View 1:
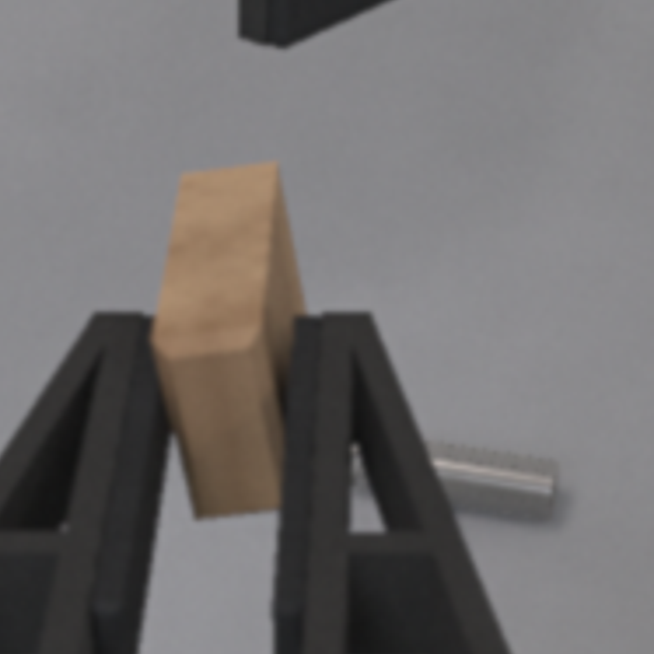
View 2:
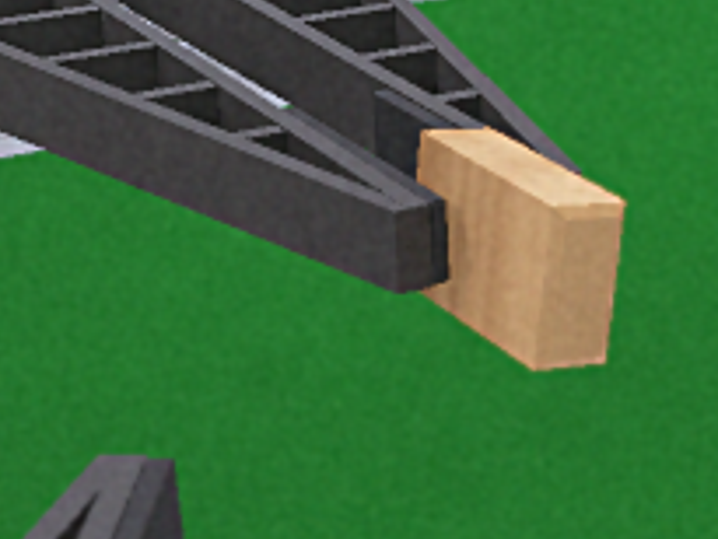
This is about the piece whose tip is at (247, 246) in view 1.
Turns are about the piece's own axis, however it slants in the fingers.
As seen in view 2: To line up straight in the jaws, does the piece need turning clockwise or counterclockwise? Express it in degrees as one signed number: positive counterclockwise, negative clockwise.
9
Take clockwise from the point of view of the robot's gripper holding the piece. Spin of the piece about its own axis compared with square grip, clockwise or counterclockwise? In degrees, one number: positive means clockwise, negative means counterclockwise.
-9
